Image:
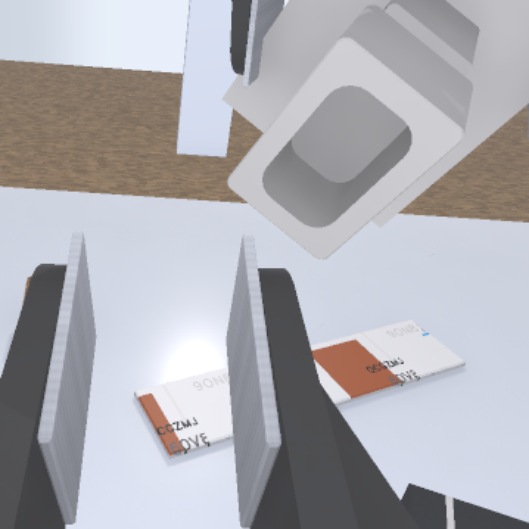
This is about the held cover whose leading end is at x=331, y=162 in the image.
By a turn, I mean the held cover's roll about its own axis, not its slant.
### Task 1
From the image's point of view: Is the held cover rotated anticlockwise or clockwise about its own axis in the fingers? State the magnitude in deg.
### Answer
Clockwise, 29°
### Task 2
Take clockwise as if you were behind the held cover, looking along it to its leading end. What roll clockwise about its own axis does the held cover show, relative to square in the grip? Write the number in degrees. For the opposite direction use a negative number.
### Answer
-29
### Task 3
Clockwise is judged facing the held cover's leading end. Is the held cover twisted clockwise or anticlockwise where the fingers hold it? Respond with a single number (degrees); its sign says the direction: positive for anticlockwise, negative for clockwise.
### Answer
-29
